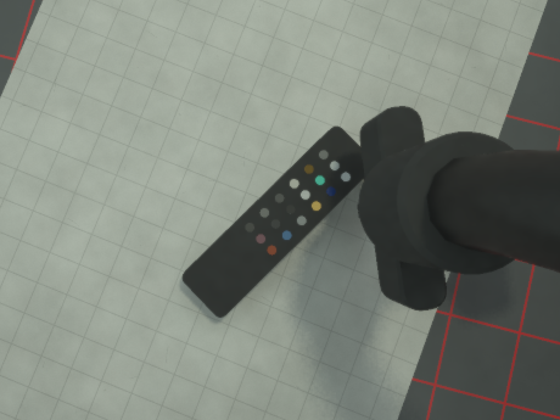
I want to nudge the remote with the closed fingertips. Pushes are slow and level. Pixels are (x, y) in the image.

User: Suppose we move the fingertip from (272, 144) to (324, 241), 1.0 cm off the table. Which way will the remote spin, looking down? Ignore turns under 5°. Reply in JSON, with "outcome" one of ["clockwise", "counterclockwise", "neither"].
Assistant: {"outcome": "clockwise"}
